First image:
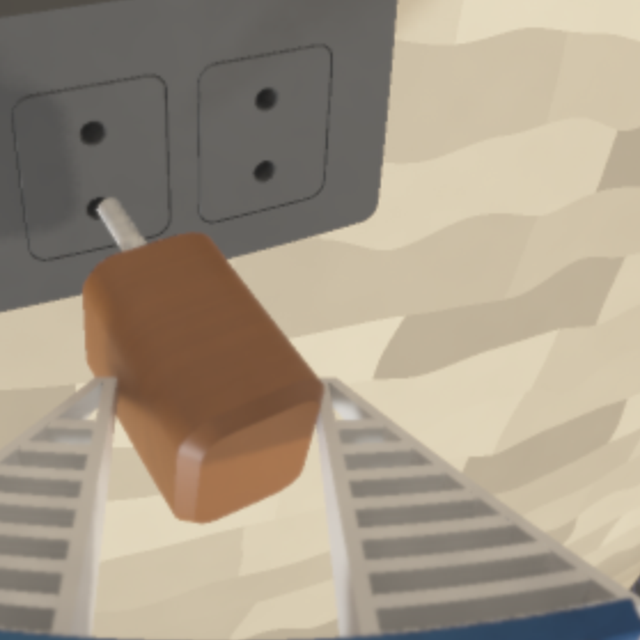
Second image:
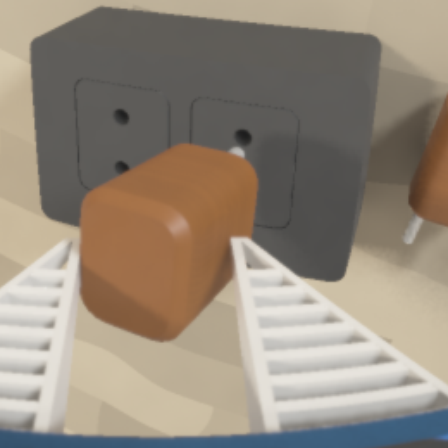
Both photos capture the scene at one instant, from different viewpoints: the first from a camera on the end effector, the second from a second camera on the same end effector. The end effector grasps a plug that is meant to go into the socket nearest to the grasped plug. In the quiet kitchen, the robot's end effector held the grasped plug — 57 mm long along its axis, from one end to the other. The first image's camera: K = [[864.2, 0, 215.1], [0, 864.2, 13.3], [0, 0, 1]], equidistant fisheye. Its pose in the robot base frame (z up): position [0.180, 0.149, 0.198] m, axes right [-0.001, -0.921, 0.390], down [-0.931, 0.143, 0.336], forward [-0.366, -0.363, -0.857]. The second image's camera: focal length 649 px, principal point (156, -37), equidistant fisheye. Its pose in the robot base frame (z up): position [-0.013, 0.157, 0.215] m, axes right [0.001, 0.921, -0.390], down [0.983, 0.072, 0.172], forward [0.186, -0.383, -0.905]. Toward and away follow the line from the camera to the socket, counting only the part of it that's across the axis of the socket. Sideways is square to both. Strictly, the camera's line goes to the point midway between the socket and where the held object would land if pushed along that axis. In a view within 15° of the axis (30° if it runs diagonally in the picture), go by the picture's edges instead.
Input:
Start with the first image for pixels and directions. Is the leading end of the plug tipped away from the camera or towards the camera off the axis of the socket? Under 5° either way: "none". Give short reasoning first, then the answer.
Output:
If it were straight, the plug would be seen about 39° from end-on
It's seen about 49° from end-on
Its back end leans 49 - 39 = 10° away from the camera, so its leading end points towards the camera
Final answer: towards
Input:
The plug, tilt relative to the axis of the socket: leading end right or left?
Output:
left
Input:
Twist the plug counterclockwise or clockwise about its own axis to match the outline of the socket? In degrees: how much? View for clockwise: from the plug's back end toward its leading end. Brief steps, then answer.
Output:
Across its leading end, its midline runs from (98, 243) to (117, 237)
Matched to the socket, that would run from (98, 243) to (117, 237)
So it's rolled about 0°
Final answer: 0°
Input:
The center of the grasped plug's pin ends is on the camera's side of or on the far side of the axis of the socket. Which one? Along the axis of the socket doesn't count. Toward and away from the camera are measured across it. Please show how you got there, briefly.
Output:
The first image: leading end at (108, 240), socket at (96, 171)
The second image: leading end at (234, 186), socket at (241, 165)
Let g be the gap along the axis, d the offset away from the first image's camera, and s the offset to the right in the first image
s ≈ -4.6 mm
In the first image it looks 13.0 mm out along the axis: 0.56 g + 0.83 d + 0.02 s = 13.0
In the second image it looks 5.8 mm out along the axis: 0.52 g - 0.6 d + 0.6 s = 5.8
Solving: g = 19.5 mm, d = 2.6 mm
Final answer: far side
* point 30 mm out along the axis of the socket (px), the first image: (140, 250)
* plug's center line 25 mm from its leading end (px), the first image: (164, 329)
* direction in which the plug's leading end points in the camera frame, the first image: [-0.48, -0.46, 0.75]
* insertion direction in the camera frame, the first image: [-0.39, -0.34, 0.86]
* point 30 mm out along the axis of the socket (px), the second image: (209, 215)
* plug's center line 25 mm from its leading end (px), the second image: (194, 218)
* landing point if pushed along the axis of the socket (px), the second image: (252, 155)
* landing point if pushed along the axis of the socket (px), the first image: (81, 190)
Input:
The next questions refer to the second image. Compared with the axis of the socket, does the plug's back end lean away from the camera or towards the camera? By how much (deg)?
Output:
5° towards
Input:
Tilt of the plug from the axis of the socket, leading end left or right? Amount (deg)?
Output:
9° right
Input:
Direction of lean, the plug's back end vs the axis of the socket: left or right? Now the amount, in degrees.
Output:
9° left
